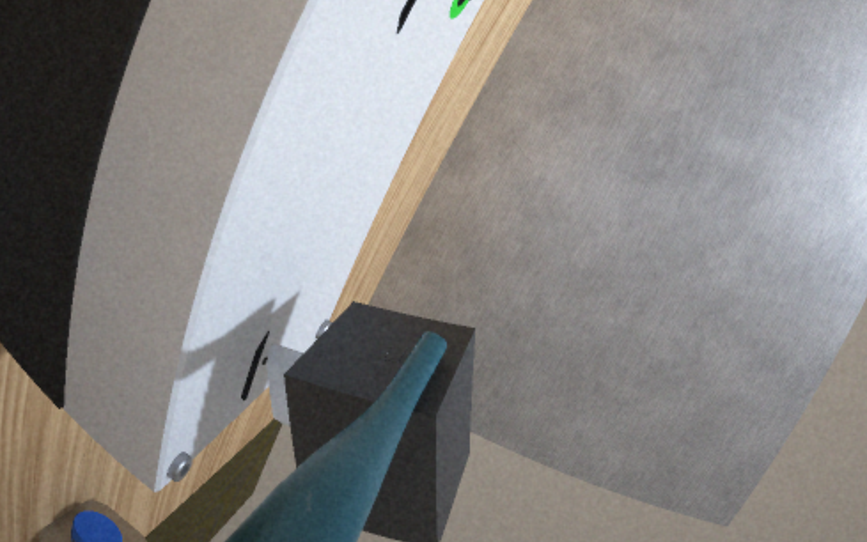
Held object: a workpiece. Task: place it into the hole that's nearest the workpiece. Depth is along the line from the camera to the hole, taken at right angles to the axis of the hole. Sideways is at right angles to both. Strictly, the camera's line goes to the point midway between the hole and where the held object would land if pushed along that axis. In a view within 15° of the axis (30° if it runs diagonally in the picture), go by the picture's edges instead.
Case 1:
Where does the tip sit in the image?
(272, 387)
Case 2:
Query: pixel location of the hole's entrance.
(252, 370)
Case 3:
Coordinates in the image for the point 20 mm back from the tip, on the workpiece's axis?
(364, 416)
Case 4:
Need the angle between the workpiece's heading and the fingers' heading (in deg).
90.9
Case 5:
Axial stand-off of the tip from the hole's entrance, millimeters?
6.0 mm
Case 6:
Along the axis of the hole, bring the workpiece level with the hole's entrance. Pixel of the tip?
(248, 370)
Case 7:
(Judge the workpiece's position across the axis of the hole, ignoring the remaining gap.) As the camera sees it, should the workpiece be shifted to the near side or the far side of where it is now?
the far side
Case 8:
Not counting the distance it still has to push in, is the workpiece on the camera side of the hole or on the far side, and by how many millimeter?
On the camera side, 3.1 mm.
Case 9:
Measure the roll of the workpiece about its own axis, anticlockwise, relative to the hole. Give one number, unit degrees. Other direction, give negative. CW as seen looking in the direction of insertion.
2.1
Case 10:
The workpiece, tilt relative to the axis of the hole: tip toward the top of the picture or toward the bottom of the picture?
down
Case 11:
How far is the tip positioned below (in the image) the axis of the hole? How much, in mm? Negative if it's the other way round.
0.6
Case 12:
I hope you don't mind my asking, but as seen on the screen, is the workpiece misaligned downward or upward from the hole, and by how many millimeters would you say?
Downward, 0.6 mm
